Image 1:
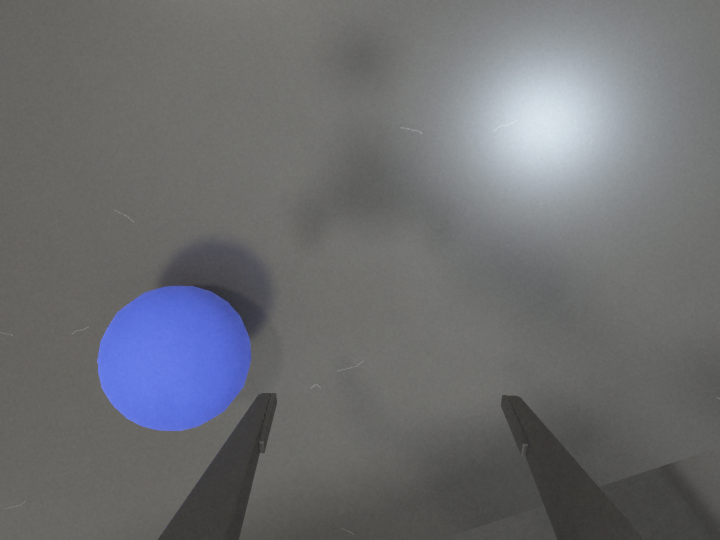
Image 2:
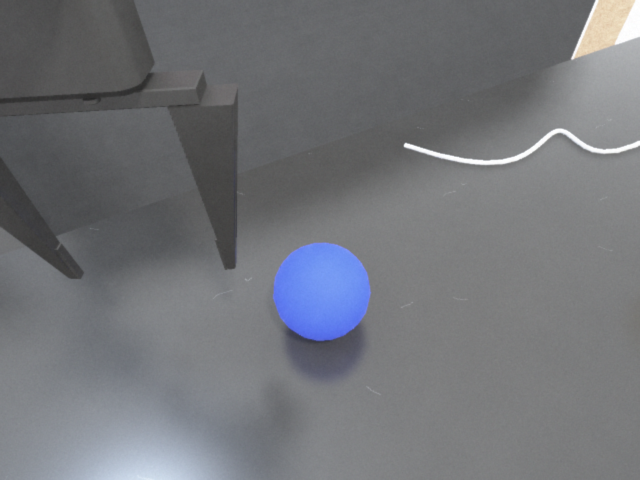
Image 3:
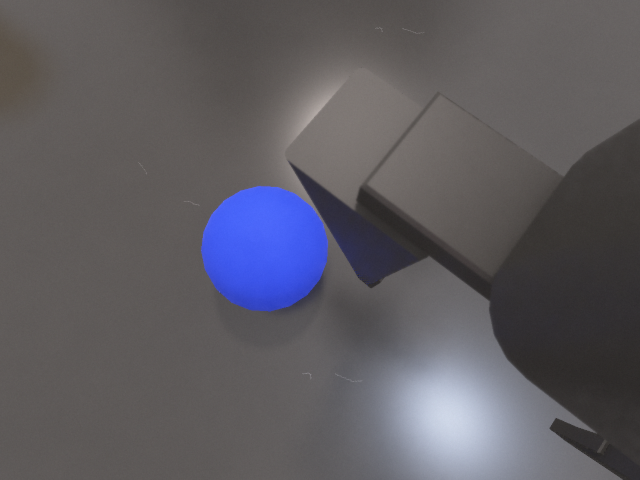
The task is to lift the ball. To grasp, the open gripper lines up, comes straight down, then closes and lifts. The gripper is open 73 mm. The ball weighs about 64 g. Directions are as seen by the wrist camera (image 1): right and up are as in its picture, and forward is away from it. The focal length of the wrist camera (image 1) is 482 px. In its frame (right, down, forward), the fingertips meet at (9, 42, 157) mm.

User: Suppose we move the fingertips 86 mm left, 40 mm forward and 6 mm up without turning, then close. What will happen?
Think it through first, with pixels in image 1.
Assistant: Open fingertips: (83, 357) and (262, 358)
Their height above the table: 32 mm
Way in: clear.
The fingers overlap it by 26 mm from their tips.
Width at the pads: 57 mm
Once gripped, the pads press on it about 10° from head-on.
Weight: about 64 g
Center of mass: (178, 356), 1 mm horizontally from the middle of where it's gripped
The pads can hold that.
Answer: It's held firmly, and lifts cleanly.
